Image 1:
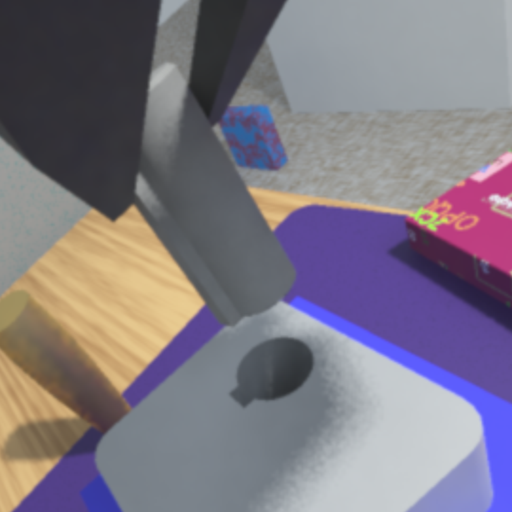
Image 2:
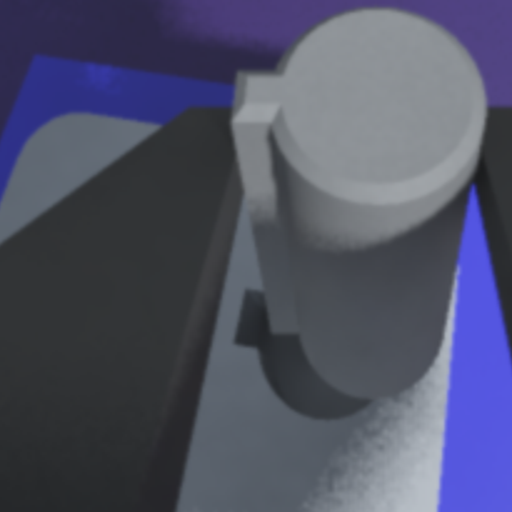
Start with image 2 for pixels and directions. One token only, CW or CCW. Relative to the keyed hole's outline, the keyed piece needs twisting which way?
CW
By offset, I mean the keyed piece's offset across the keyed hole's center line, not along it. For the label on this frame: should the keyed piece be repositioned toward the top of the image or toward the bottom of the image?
Top
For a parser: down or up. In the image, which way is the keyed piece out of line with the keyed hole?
down
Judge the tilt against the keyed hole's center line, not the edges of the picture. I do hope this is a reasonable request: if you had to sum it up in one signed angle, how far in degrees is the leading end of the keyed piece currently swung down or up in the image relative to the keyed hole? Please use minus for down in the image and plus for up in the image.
-11°
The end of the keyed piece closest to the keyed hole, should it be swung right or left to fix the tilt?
It should be swung right.
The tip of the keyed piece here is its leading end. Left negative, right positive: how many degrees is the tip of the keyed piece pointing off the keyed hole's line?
-2°
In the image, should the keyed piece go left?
Yes
